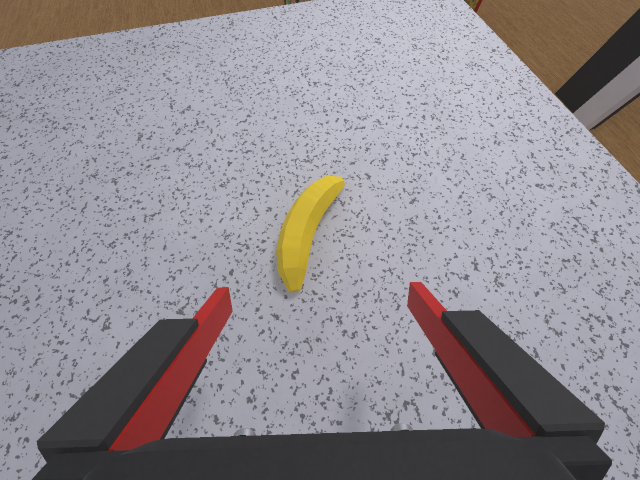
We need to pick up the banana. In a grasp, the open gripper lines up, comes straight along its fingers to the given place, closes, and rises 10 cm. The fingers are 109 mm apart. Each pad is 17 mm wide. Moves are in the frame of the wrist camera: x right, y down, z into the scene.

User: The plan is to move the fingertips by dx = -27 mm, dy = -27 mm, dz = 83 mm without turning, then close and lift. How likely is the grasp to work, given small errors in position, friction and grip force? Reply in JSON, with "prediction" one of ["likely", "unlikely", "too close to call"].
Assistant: {"prediction": "likely"}
